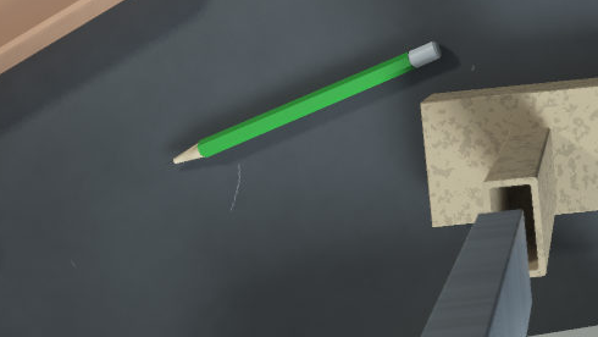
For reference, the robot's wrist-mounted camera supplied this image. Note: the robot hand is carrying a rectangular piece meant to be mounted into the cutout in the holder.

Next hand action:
It's lined up and straight, so slide it straight in.

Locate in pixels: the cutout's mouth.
(514, 229)

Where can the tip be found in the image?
(504, 259)

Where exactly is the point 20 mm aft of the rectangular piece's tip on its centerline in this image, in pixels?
(495, 291)

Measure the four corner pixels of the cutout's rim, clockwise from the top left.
(488, 188), (530, 183), (539, 269), (497, 274)

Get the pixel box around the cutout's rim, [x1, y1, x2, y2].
[488, 183, 539, 274]

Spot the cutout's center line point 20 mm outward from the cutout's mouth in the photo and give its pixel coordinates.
(506, 254)

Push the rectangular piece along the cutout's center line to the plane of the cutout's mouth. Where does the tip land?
(514, 228)
